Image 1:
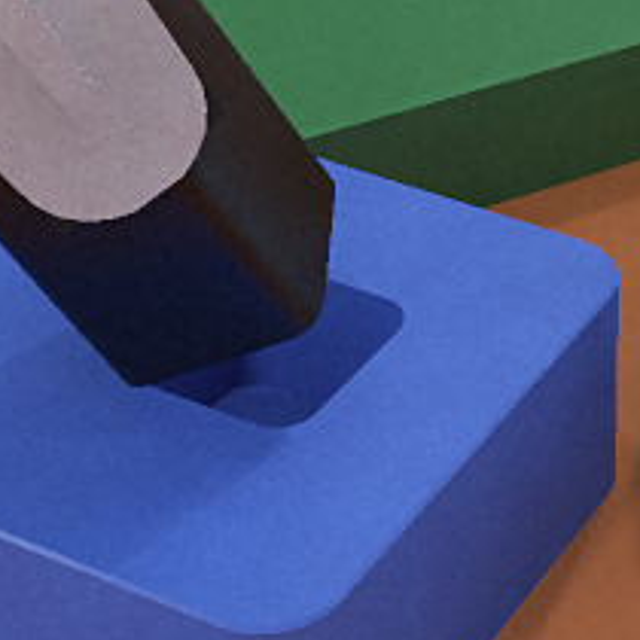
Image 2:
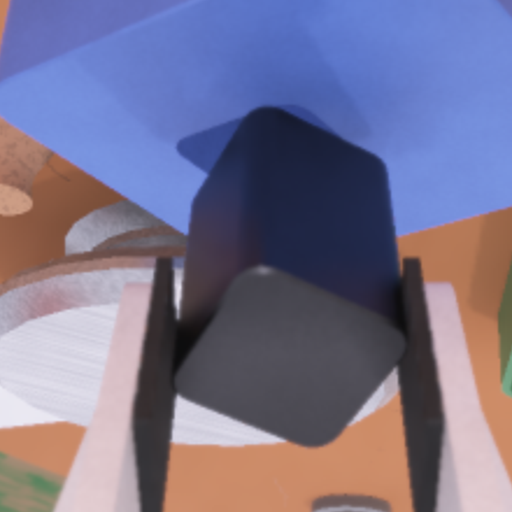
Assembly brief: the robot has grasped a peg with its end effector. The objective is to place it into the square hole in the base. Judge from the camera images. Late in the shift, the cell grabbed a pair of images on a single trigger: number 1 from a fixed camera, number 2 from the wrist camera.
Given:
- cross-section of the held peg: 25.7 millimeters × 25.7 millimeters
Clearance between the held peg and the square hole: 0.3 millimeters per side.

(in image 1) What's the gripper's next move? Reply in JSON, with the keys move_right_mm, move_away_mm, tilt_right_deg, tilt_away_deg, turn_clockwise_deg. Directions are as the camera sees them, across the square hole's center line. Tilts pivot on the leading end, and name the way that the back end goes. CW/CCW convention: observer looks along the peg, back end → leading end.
{"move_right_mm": 2.6, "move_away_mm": -1.8, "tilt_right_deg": 26, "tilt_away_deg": 6, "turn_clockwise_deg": 26}
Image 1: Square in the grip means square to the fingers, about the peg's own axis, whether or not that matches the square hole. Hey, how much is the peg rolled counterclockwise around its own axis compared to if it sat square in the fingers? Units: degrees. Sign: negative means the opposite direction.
-29
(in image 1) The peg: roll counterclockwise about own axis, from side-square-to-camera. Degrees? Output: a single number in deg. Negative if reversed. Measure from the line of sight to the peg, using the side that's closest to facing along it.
-32
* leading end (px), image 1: [231, 280]
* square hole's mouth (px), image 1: [260, 336]
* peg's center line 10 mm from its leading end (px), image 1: [185, 223]
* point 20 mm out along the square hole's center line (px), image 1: [247, 190]
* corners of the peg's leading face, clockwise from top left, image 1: [151, 235], [336, 172], [319, 330], [123, 394]
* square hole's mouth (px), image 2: [275, 158]
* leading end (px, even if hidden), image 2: [288, 189]
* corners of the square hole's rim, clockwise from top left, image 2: [164, 144], [295, 98], [383, 172], [258, 210]
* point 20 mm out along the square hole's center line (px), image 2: [268, 267]
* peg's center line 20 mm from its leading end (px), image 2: [288, 264]
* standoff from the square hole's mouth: 7 mm
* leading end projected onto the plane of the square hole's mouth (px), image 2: [290, 153]
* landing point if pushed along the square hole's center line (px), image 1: [236, 329]
